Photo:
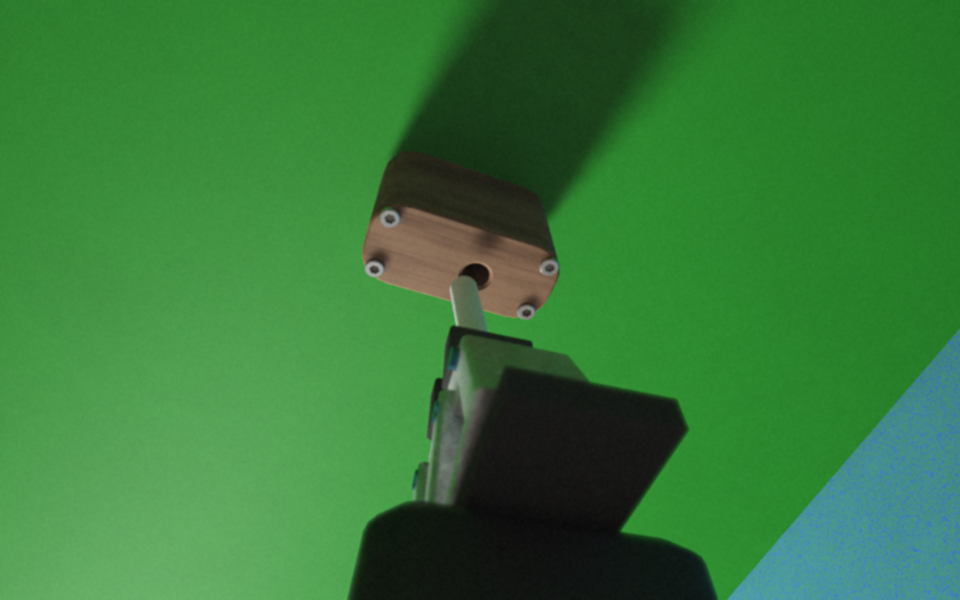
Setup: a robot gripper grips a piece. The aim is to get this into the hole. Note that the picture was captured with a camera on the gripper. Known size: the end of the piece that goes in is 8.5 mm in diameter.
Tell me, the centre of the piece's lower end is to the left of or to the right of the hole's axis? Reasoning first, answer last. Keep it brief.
Tip at [463, 285], hole at [475, 276]
Gap along the axis ≈ 7.1 mm
Pushed straight in, it lands at [462, 273]
Its miss has a component of 12.6 px to the left
Scale that way ≈ 3.08 px/mm
Offset = 12.6 / 3.08 = 4.1 mm
So: left

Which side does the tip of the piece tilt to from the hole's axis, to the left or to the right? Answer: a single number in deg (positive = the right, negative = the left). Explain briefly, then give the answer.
Tip at [463, 285]
10 mm back along its center line: [467, 305]
If it were straight, that would be at [463, 304]
The difference has a component of 4.0 px to the right
At about 3.34 px/mm, that's 4.0 / 3.34 = 1.2 mm
Its back end leans asin(1.2 / 10) = 7° that way, so its tip points to the left
So: -7
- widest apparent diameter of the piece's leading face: 24 px
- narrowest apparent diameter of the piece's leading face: 19 px
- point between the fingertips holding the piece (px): [480, 369]
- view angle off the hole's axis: 33°
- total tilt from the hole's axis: 7°
